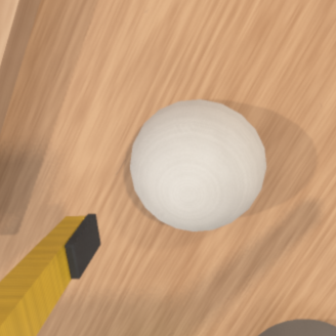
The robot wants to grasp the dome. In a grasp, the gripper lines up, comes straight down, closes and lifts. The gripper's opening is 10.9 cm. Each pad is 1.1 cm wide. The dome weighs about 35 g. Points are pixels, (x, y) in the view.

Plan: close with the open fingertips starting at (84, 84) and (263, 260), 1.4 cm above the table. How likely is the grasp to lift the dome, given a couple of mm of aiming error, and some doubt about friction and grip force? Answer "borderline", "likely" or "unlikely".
borderline
